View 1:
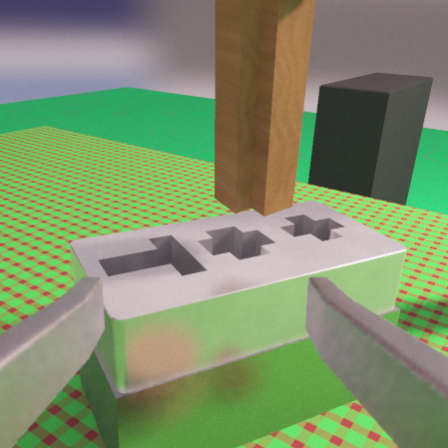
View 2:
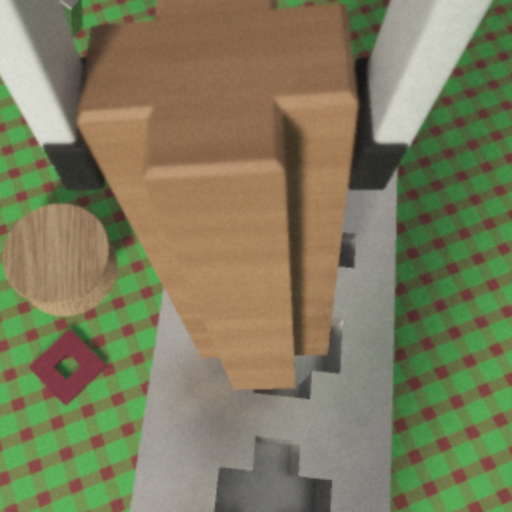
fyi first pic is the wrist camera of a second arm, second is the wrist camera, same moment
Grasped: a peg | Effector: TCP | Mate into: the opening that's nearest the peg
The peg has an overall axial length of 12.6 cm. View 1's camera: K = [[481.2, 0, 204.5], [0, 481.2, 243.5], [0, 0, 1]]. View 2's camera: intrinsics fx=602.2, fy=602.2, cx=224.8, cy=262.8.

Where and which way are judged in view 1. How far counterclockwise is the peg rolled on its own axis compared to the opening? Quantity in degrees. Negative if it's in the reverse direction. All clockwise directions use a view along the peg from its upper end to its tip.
6

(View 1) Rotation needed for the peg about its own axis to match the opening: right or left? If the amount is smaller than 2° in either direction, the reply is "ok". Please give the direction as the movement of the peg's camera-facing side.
left

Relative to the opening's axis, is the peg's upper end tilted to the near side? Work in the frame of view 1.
yes

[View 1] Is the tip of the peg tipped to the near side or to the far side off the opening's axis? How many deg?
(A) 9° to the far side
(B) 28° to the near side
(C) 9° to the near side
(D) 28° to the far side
A

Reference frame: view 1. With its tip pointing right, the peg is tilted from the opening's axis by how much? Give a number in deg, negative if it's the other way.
1

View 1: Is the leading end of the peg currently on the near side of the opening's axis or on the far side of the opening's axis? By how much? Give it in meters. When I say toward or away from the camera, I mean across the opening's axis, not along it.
0.007 m to the near side

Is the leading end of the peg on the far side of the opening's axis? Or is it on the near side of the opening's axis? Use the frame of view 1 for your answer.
near side

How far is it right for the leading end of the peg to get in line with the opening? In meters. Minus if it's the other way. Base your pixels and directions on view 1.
-0.009

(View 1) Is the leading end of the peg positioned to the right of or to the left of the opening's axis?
right
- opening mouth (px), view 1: [236, 241]
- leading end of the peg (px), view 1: [254, 197]
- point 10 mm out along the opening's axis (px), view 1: [237, 226]
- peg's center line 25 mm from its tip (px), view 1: [257, 156]
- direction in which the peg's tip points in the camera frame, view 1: [0.01, 0.82, 0.57]
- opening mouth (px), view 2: [286, 340]
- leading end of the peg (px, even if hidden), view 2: [263, 328]
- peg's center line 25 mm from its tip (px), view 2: [258, 301]
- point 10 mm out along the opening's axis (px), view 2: [288, 334]
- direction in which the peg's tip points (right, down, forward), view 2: [0.12, 0.43, 0.90]
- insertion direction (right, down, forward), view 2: [0.00, 0.33, 0.95]
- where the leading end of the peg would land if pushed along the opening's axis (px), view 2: [258, 347]
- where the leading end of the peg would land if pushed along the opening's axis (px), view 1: [251, 247]

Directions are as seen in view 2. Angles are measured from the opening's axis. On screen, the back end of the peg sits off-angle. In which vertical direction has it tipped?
Up
